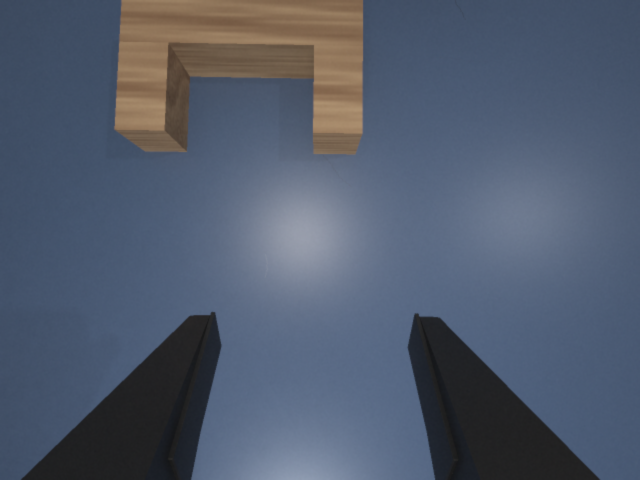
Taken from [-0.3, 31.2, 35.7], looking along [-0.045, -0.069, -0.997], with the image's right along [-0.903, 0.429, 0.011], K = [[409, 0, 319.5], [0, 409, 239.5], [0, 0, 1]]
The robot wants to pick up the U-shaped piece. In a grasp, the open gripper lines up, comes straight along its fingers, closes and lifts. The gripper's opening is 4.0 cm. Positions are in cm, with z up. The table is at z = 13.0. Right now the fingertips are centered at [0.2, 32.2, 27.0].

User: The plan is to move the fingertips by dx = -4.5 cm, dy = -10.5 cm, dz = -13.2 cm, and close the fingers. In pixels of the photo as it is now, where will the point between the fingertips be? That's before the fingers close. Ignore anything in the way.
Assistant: [306, 87]

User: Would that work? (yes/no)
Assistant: no
